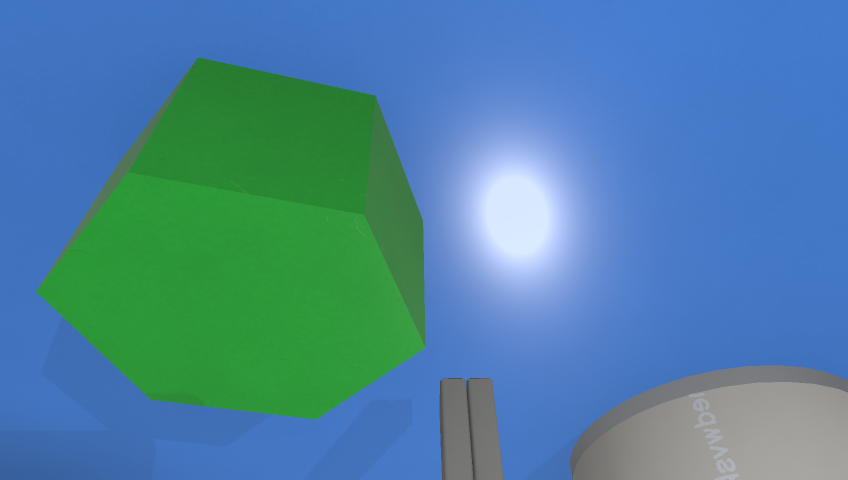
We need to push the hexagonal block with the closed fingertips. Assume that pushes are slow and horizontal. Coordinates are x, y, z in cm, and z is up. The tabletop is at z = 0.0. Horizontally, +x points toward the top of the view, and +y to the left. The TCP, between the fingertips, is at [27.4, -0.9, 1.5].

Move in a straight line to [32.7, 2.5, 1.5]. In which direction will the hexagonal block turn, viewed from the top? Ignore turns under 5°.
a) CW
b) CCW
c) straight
b

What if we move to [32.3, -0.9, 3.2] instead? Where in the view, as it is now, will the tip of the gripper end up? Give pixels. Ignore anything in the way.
[488, 293]

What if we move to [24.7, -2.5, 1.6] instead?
[525, 455]

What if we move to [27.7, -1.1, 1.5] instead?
[475, 385]
